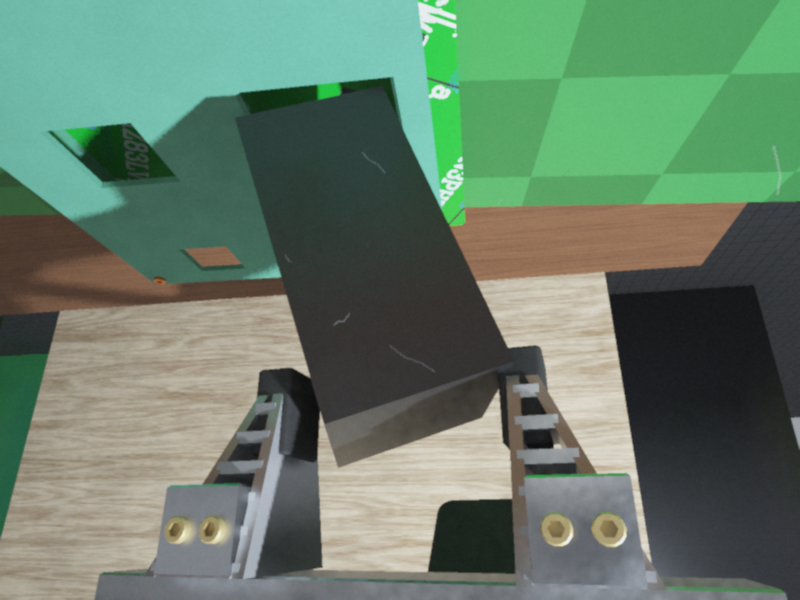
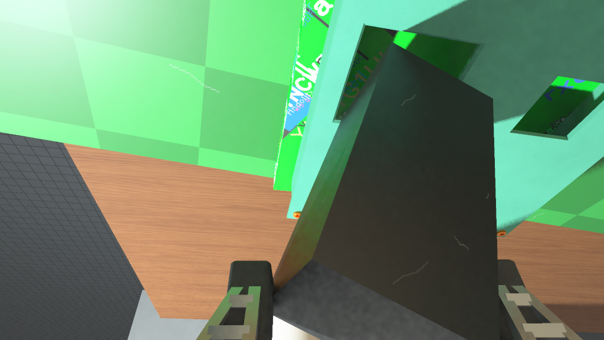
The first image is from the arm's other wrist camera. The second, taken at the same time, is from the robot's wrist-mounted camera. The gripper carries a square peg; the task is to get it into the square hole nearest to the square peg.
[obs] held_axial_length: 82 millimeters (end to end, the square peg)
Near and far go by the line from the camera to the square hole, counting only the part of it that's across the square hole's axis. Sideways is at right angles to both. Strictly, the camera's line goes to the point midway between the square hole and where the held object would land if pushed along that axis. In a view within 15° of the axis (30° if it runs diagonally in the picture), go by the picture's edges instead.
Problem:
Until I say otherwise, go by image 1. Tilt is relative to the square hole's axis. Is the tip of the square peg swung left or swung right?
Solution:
It's swung left.

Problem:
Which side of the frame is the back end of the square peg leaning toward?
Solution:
Right

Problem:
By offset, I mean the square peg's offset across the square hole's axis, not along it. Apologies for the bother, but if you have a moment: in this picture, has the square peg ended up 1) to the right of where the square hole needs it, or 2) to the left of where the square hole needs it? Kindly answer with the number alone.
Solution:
2

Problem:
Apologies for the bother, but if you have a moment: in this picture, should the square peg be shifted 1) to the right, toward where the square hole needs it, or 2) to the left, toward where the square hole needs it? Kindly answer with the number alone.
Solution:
1

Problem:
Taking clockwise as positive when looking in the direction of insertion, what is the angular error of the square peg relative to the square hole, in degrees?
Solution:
10°

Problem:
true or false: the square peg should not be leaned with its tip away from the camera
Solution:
true

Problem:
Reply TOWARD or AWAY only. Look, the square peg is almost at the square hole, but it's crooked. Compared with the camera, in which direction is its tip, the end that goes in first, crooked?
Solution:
AWAY

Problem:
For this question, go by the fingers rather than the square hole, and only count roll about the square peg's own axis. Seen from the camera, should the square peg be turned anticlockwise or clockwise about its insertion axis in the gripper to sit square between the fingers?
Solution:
Anticlockwise

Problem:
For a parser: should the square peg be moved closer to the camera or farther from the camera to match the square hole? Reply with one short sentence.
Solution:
It should be moved farther from the camera.
